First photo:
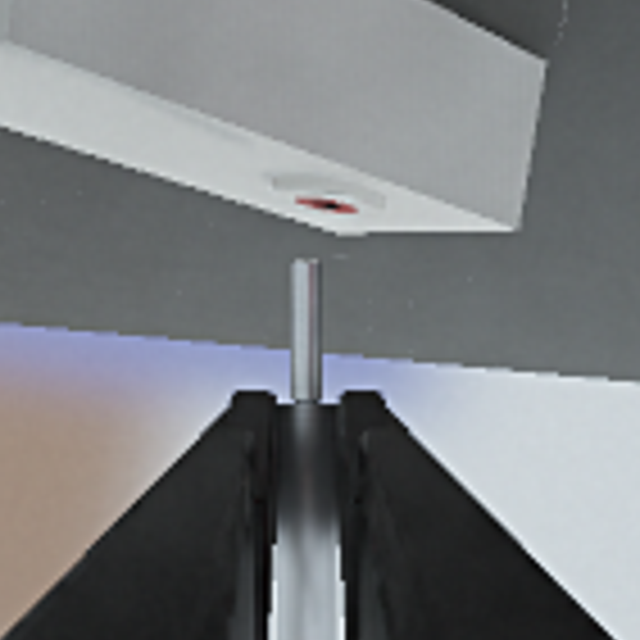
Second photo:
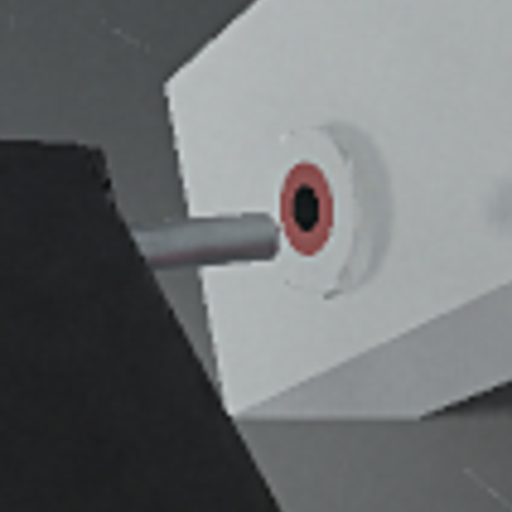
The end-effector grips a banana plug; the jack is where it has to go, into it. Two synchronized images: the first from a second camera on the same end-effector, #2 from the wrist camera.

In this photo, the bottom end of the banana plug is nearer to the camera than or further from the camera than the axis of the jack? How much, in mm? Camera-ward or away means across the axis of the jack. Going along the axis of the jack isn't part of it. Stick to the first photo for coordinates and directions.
Nearer, 8 mm
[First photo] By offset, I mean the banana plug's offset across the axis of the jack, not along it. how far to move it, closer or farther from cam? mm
farther, 8 mm
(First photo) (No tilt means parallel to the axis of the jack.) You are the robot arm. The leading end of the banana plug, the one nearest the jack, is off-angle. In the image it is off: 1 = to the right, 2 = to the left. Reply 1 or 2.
2
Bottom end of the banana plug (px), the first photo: [307, 260]
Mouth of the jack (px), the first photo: [327, 205]
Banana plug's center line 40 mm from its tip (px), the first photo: [307, 577]
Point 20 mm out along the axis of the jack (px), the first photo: [301, 354]
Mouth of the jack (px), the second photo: [306, 208]
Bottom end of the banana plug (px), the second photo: [273, 235]
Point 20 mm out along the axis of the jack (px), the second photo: [116, 196]
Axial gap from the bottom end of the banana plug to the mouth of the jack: 9 mm
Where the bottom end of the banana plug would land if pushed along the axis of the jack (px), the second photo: [356, 239]
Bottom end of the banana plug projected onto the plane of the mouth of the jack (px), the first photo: [318, 192]
